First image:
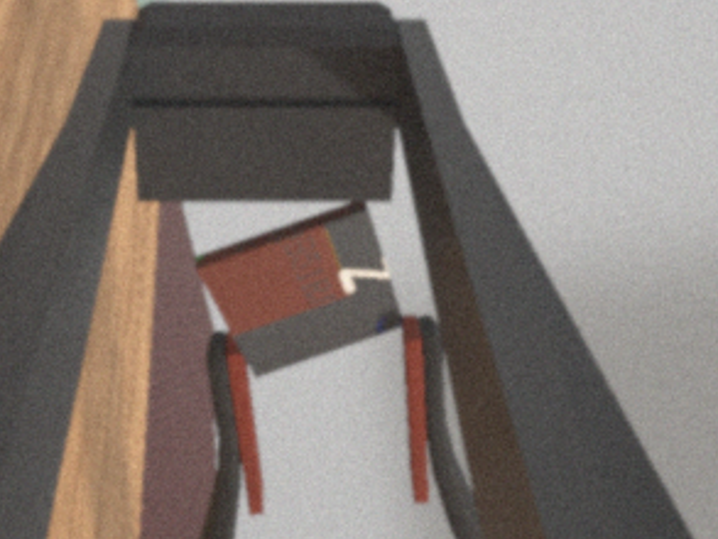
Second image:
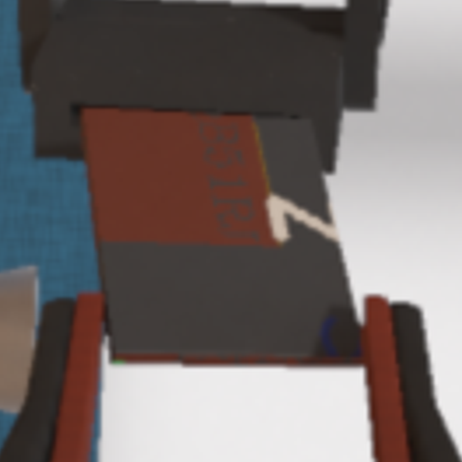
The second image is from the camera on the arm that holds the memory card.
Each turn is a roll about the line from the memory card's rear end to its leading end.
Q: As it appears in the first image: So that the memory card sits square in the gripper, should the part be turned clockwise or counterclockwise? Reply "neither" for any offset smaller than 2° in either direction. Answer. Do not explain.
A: clockwise
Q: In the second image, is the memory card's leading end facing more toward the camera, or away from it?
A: away
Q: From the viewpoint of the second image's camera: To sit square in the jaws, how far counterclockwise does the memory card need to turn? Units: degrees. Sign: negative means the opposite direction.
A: 11
